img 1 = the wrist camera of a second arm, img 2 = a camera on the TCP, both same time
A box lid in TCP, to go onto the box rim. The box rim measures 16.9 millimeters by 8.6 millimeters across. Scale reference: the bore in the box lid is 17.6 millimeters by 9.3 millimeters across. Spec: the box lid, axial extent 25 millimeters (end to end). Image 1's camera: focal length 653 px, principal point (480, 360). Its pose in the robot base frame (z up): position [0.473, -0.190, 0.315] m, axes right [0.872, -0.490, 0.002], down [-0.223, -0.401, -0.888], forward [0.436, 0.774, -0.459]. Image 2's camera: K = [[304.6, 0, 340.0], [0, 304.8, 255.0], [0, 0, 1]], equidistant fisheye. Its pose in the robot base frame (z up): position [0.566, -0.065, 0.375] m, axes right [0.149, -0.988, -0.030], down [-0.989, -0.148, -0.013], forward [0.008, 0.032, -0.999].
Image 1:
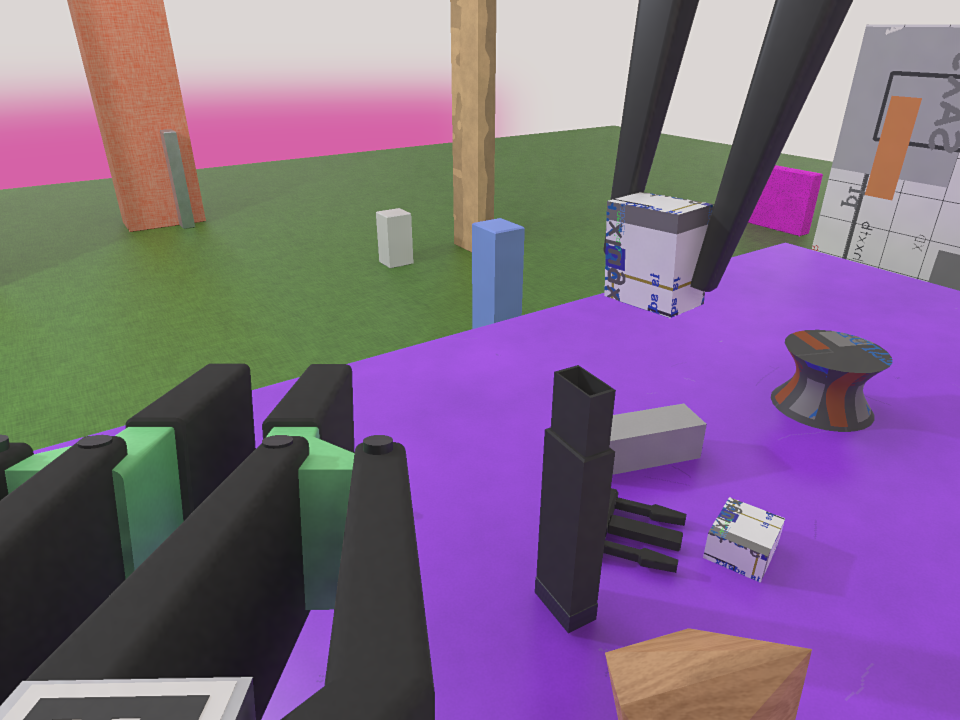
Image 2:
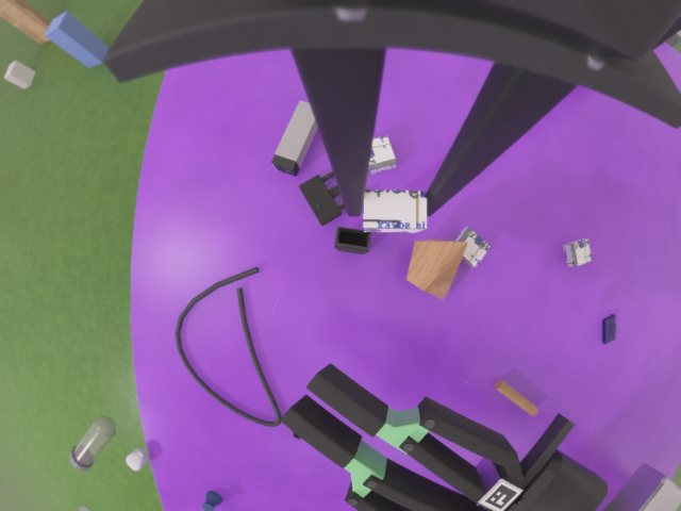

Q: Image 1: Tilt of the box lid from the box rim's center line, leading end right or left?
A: Right
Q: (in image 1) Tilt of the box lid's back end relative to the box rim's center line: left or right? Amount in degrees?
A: 4° left
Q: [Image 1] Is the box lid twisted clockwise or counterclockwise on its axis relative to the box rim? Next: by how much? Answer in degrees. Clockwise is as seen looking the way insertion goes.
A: 8° counterclockwise
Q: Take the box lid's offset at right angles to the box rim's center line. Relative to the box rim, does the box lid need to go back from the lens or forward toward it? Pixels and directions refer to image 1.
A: Back from the lens, 4.1 mm.
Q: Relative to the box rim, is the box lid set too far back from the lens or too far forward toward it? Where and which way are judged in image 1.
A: Too far forward toward the lens, 4.1 mm.
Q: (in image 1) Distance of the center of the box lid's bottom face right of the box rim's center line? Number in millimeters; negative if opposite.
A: 15.4
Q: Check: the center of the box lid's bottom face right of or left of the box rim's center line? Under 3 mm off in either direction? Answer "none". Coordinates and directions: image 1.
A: Right
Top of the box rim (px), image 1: (584, 380)
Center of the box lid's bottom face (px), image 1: (652, 300)
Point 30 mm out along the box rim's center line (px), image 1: (593, 279)
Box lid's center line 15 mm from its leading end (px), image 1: (656, 242)
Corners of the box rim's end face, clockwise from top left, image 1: (554, 371), (578, 364), (615, 390), (590, 397)
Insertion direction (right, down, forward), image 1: [0.00, 0.89, 0.46]
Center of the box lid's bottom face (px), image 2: (389, 216)
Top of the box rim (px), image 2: (353, 237)
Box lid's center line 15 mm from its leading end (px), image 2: (392, 212)
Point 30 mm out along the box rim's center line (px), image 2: (354, 231)
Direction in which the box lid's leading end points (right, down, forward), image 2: [0.08, -0.02, 1.00]
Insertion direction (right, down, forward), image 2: [0.03, 0.01, 1.00]
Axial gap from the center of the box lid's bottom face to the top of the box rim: 27.1 mm
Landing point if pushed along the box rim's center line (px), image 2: (382, 224)
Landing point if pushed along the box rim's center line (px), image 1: (640, 394)
